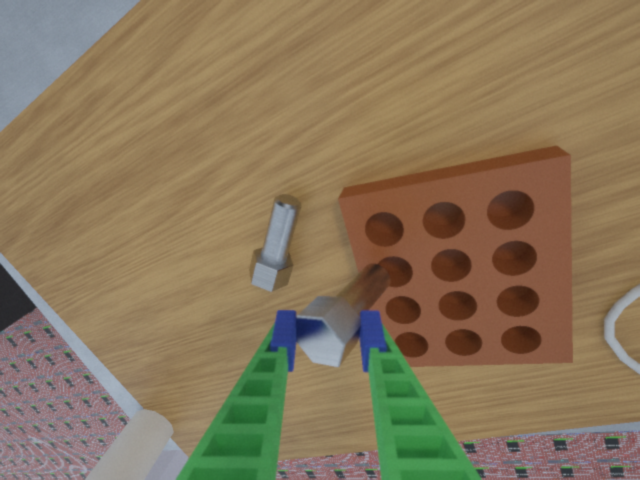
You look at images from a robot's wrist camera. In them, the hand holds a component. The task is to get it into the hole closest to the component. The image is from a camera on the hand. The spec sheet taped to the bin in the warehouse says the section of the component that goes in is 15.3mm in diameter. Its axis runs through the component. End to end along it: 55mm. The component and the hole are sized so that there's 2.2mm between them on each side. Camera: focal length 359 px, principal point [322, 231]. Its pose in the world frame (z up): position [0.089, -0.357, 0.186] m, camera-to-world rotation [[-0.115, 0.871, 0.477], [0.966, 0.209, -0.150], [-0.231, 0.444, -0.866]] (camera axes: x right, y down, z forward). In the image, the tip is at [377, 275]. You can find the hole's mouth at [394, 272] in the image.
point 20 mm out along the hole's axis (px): [391, 294]
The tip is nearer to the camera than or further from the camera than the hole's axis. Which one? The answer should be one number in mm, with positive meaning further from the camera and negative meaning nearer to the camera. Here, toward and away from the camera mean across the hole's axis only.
-3.2
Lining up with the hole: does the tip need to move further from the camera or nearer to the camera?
further
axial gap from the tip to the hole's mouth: 10.6 mm
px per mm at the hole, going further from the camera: 1.6
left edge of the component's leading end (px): [366, 271]
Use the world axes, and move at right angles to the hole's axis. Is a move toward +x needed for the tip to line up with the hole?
yes
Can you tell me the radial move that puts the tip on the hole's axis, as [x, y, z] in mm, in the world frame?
[2.6, 8.3, 0.0]
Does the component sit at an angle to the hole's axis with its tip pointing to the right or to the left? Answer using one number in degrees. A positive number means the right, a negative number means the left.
19.5
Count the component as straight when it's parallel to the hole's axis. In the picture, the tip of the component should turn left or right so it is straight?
left
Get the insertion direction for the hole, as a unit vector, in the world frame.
[0.00, 0.00, -1.00]
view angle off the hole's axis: 32.9°
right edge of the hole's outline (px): [412, 275]
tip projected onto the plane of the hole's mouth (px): [379, 264]
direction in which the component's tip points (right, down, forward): [0.54, -0.38, 0.75]
